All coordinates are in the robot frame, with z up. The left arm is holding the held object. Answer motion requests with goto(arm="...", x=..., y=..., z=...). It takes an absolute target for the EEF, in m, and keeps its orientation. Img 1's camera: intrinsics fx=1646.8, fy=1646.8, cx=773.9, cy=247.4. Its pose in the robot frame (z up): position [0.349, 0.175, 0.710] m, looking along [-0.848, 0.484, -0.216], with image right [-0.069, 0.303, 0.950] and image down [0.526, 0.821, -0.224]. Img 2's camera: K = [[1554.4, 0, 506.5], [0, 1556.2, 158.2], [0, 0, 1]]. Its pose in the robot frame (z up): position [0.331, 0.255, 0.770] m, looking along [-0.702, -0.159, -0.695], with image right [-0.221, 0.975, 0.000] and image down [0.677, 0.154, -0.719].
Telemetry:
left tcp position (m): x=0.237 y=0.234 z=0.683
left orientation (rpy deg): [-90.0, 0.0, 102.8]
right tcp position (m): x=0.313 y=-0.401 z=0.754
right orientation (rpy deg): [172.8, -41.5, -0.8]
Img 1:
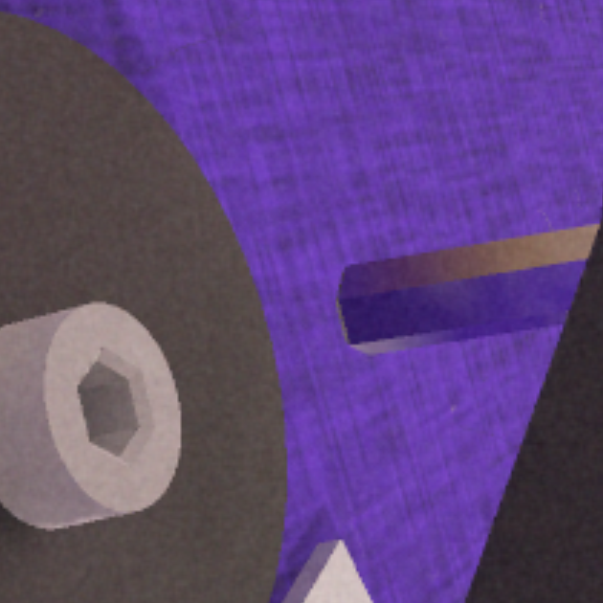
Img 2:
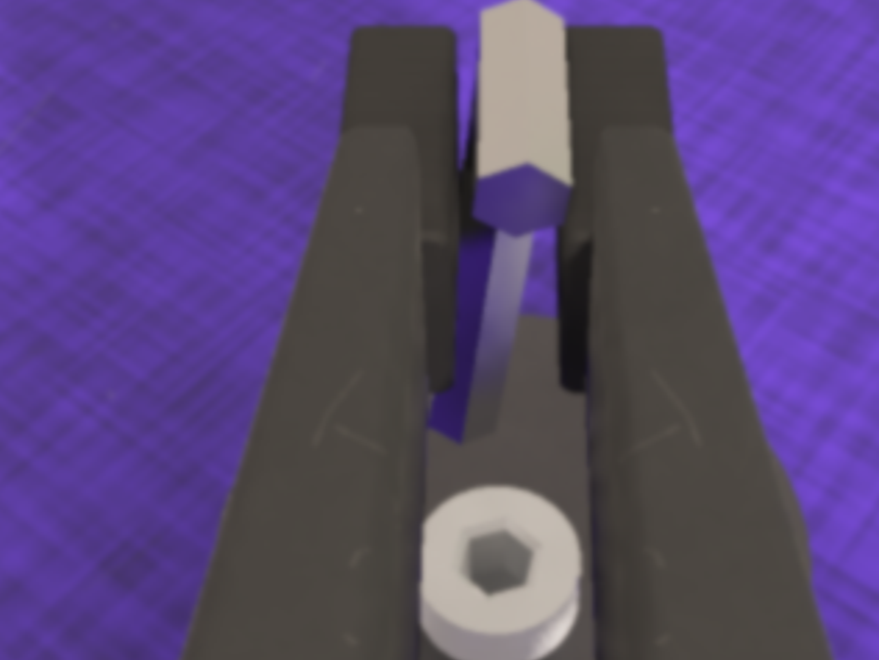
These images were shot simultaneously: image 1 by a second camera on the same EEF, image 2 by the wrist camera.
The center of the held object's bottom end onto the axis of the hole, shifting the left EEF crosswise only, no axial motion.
goto(arm="left", x=0.237, y=0.237, z=0.683)
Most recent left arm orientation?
[-90.0, 0.0, 102.8]
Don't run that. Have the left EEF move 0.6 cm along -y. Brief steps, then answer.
Now at x=0.237 y=0.234 z=0.683
Move by x=0.000 y=-0.006 z=0.000
x: 0.237 + 0.000 = 0.237
y: 0.234 - 0.006 = 0.228
z: 0.683 + 0.000 = 0.683
Final answer: goto(arm="left", x=0.237, y=0.228, z=0.683)
